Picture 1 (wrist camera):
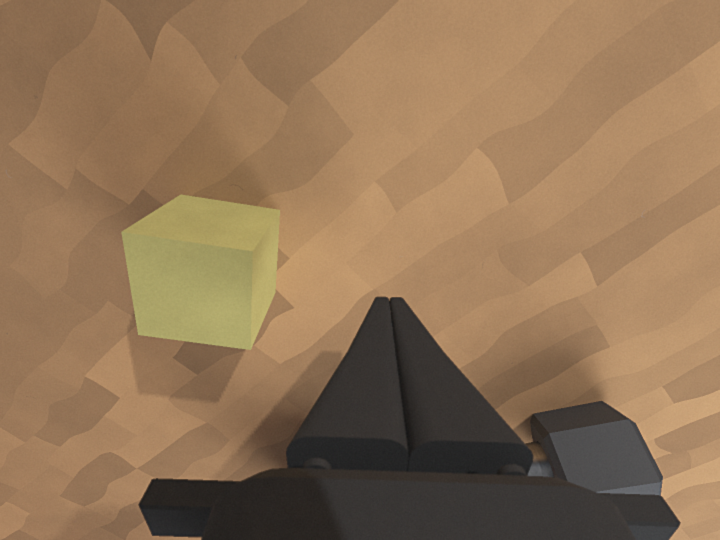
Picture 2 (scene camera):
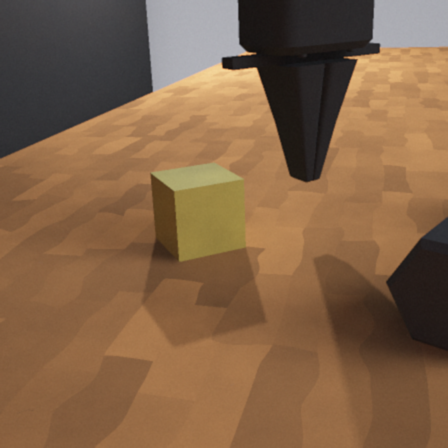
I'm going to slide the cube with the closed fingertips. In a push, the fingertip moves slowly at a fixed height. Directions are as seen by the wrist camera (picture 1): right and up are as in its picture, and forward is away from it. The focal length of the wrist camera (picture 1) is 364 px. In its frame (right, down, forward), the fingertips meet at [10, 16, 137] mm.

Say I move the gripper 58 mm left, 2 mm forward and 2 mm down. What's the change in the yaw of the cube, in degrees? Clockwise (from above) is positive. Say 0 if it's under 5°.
22

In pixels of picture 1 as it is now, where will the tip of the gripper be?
[236, 319]

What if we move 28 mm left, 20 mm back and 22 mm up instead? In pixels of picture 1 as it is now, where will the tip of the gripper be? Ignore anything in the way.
[306, 254]
